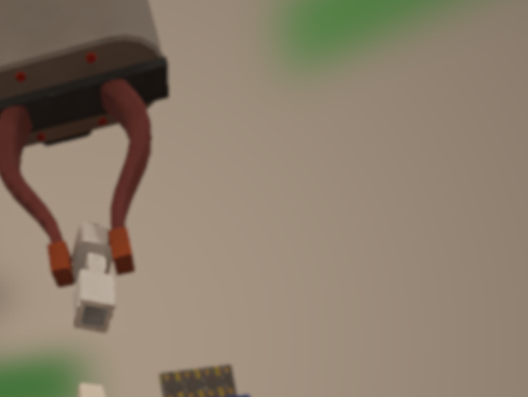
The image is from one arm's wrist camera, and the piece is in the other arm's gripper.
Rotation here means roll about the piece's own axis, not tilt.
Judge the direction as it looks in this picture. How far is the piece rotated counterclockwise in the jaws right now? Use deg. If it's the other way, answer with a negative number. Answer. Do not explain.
-26
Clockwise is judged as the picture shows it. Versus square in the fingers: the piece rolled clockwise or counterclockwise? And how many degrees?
Clockwise, 26 deg
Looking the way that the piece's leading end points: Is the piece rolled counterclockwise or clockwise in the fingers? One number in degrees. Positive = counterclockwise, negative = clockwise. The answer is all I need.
26
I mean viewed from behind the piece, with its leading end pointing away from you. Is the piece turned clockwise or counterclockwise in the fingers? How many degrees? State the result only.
Counterclockwise, 26 deg
